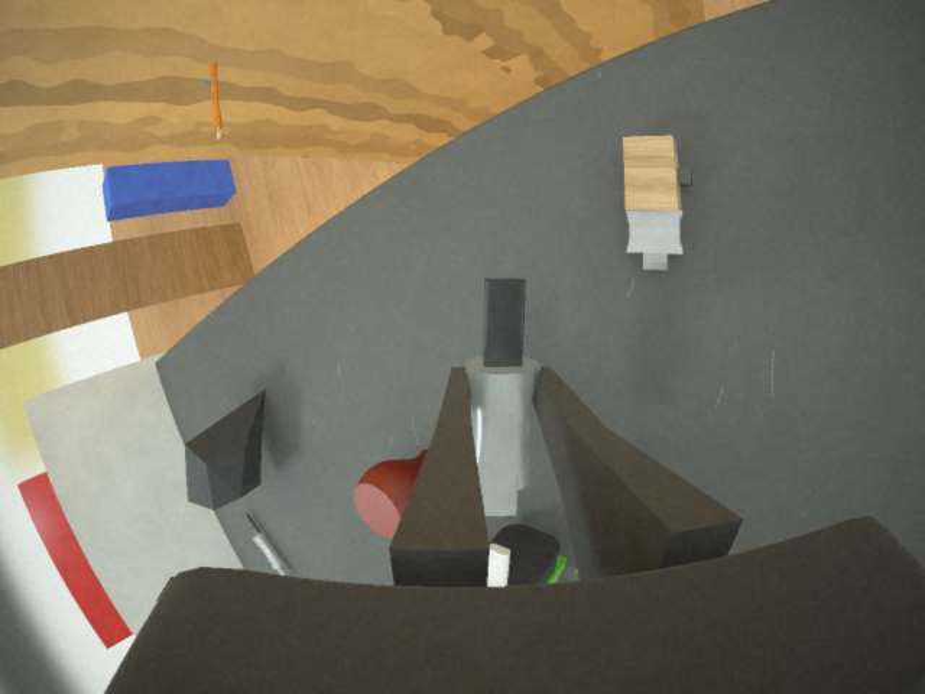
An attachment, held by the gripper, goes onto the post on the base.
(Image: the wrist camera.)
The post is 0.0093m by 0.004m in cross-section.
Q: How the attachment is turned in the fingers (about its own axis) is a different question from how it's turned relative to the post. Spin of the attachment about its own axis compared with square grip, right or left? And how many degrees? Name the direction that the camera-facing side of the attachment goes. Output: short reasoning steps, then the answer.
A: Across its leading end, its midline runs from [476, 509] to [515, 508]
Square in the fingers, that would run from [476, 509] to [515, 508]
So it's rolled about 0°
Answer: 0°
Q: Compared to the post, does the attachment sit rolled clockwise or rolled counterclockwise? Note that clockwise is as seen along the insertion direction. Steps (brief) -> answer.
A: Across its leading end, its midline runs from [476, 509] to [515, 508]
Matched to the post, that would run from [479, 502] to [513, 515]
So it's rolled about 34° counterclockwise
Answer: counterclockwise
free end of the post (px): [499, 549]
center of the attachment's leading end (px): [495, 508]
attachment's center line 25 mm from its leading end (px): [498, 452]
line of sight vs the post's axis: 45°
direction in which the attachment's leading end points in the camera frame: [0.00, 0.95, 0.31]
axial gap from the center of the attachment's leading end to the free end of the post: 21.6 mm
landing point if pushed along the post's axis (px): [493, 549]
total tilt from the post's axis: 0°
